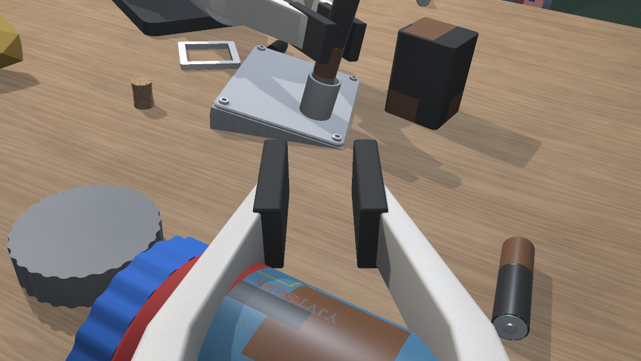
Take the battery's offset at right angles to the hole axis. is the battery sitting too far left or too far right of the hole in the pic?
too far left
